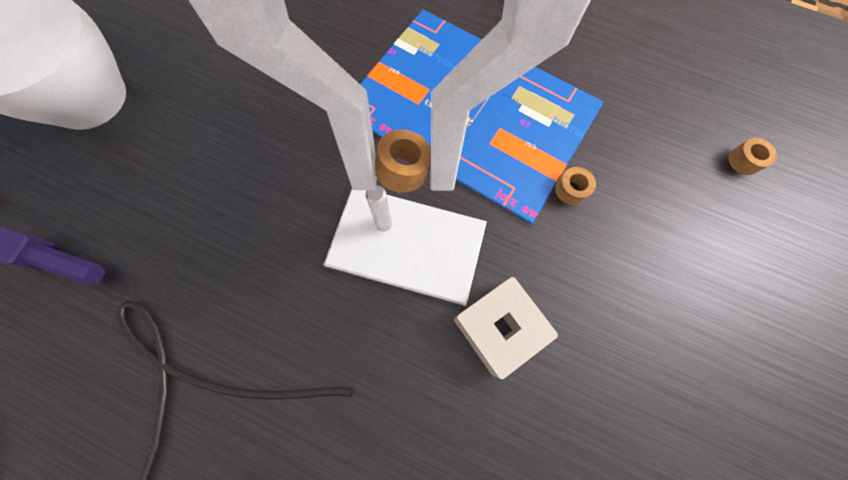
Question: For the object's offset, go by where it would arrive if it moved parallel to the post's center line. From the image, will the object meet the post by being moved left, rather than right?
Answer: Yes

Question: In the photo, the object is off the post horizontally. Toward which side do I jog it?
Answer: The left side

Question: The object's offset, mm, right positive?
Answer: 9.3 mm

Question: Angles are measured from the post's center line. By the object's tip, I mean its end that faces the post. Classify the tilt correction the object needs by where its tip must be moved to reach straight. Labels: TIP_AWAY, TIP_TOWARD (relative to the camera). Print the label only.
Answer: TIP_AWAY

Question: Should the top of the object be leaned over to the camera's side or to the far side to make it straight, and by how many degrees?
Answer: To the camera's side, 5.5 degrees.

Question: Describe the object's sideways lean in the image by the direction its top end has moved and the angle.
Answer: Right, 13.4°

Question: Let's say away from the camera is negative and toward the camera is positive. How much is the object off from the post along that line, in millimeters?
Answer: +4.7 mm

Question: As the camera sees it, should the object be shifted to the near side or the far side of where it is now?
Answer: the far side

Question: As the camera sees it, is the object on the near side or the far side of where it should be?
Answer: the near side
